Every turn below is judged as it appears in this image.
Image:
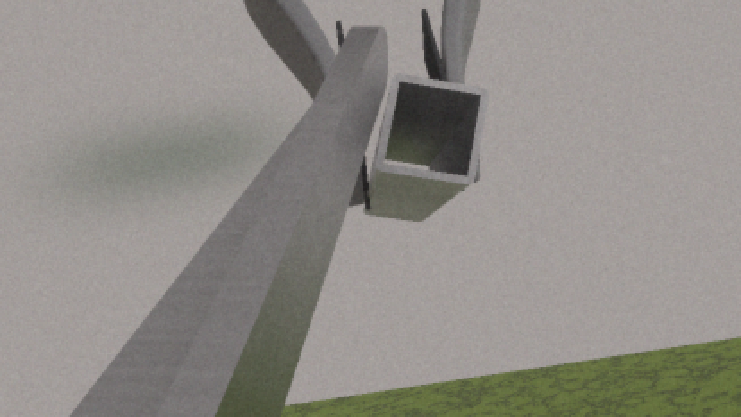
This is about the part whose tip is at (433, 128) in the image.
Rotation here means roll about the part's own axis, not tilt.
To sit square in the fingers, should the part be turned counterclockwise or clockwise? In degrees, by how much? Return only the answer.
Counterclockwise, 20°
